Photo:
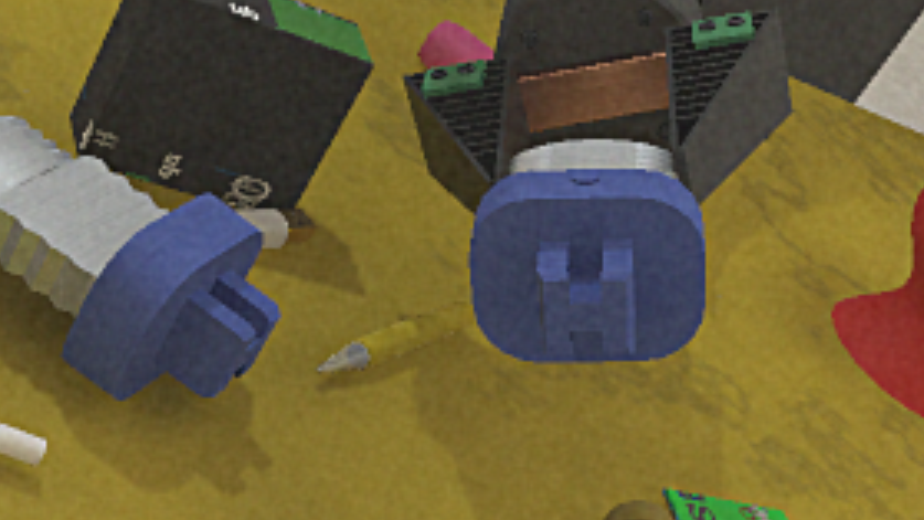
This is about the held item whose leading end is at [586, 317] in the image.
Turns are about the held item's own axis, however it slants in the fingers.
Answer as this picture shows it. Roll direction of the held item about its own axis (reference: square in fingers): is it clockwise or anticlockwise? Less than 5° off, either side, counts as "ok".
Clockwise
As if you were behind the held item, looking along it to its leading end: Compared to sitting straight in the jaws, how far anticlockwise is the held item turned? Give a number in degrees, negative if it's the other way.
9
